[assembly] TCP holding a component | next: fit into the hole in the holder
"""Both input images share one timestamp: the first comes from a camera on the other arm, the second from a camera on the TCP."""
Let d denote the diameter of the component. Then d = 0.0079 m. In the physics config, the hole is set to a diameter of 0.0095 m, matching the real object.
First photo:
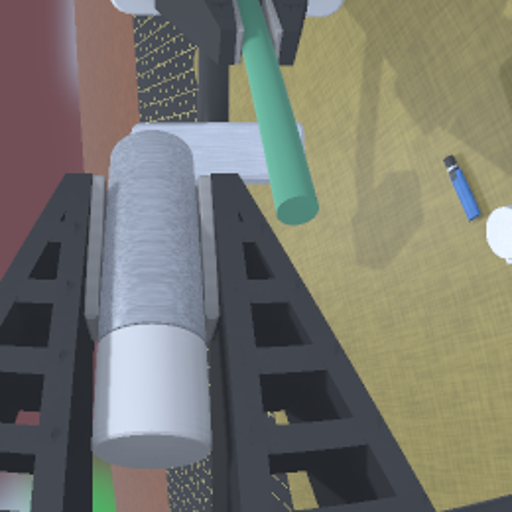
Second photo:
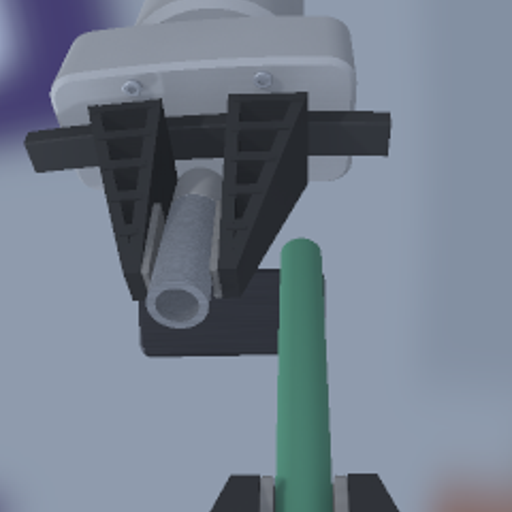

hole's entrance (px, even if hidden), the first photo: (151, 161)
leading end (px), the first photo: (297, 211)
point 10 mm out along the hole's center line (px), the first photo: (151, 121)
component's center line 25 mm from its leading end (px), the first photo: (276, 123)
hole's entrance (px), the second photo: (177, 305)
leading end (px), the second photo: (301, 254)
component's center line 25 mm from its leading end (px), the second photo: (302, 344)
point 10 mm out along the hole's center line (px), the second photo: (170, 338)
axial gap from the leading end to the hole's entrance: 0.5 mm
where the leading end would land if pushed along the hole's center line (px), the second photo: (301, 253)
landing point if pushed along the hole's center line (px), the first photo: (298, 213)

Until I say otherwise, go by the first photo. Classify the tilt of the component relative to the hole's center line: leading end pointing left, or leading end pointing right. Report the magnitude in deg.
0.1° left

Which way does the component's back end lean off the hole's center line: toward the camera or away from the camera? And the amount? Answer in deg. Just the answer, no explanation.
0.6° away

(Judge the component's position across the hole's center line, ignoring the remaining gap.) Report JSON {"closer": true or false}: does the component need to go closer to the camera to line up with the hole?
{"closer": true}

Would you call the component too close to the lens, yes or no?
No

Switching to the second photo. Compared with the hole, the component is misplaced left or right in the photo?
Right

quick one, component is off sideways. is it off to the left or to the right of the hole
to the right
